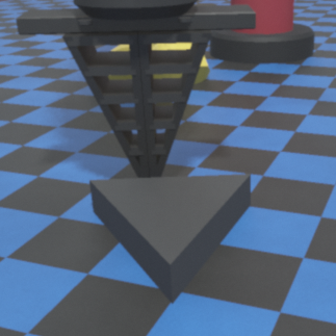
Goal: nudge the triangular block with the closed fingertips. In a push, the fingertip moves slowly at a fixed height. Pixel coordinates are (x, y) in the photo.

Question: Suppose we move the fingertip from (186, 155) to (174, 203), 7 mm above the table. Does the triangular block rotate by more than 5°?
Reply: No.
